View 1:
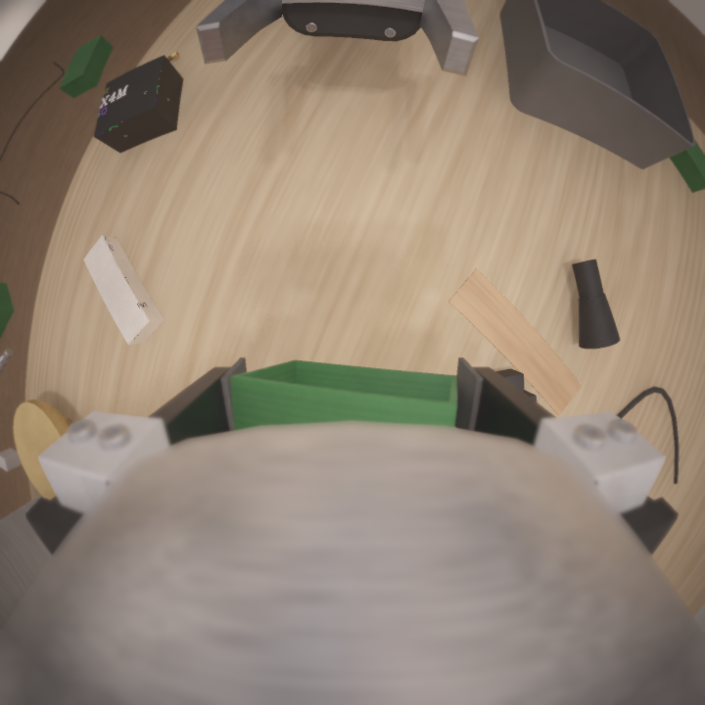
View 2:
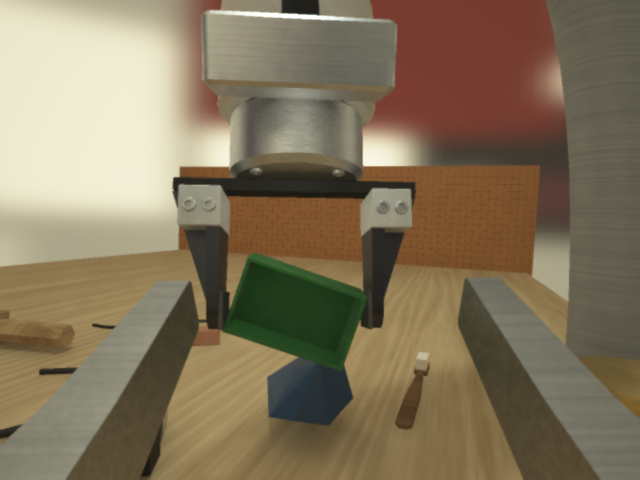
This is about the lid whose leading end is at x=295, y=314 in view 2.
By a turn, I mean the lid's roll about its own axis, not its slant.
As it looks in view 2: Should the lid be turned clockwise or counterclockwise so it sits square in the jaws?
Counterclockwise

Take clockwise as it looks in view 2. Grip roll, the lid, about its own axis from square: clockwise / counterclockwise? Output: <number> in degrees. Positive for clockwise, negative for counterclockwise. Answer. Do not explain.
19

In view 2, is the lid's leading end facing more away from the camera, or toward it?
Toward

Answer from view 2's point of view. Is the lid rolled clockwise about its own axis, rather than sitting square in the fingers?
Yes

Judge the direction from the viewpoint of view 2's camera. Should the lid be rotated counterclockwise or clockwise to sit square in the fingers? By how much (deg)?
Counterclockwise, 19°
